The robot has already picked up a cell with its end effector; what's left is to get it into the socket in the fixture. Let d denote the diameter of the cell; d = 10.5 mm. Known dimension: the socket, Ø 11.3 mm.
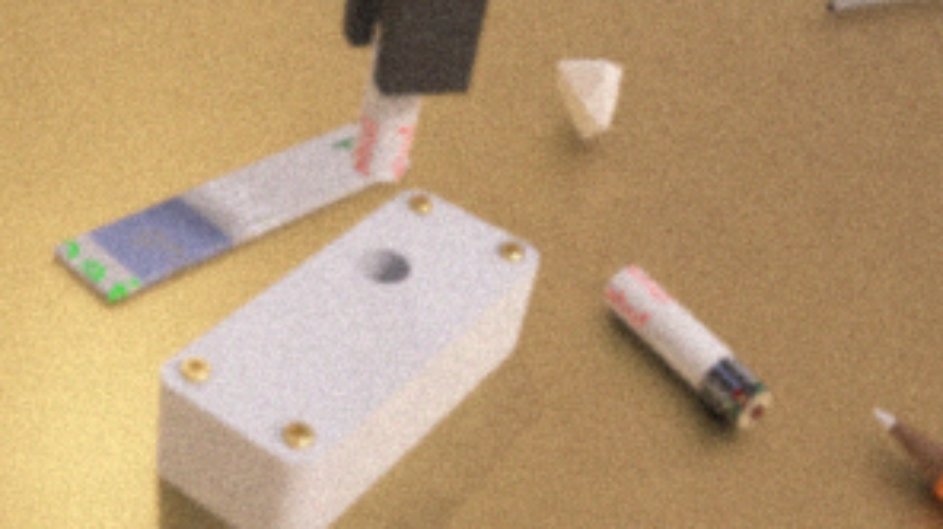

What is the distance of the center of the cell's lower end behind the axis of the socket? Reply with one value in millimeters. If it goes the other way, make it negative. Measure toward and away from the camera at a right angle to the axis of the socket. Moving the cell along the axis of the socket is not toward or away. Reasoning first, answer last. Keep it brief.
Leading end at (376, 165), socket at (382, 265)
Gap along the axis ≈ 17.0 mm
Pushed straight in, it lands at (364, 236)
Its miss has a component of 25.2 px away from the viewer
Scale that way ≈ 3.03 px/mm
Offset = 25.2 / 3.03 = 8.3 mm
Answer: 8.3
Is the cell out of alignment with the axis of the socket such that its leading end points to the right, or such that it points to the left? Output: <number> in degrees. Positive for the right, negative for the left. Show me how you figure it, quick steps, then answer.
Leading end at (376, 165)
10 mm back along its center line: (386, 124)
If it were straight, that would be at (384, 120)
The difference has a component of 2.3 px to the right
At about 5.38 px/mm, that's 2.3 / 5.38 = 0.4 mm
Its back end leans asin(0.4 / 10) = 2° that way, so its leading end points to the left
Answer: -2
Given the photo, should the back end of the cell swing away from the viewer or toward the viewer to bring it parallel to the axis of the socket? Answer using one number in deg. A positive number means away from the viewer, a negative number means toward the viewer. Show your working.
Leading end at (376, 165)
10 mm back along its center line: (386, 124)
If it were straight, that would be at (384, 120)
The difference has a component of 3.1 px toward the viewer
At about 2.73 px/mm, that's 3.1 / 2.73 = 1.1 mm
Its back end leans asin(1.1 / 10) = 6° that way, so its leading end points away from the viewer
Answer: 6
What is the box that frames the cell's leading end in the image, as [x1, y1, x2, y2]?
[350, 148, 402, 182]
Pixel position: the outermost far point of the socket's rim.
(385, 248)
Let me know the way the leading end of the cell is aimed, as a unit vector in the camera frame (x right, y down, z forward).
[-0.09, 0.68, 0.72]
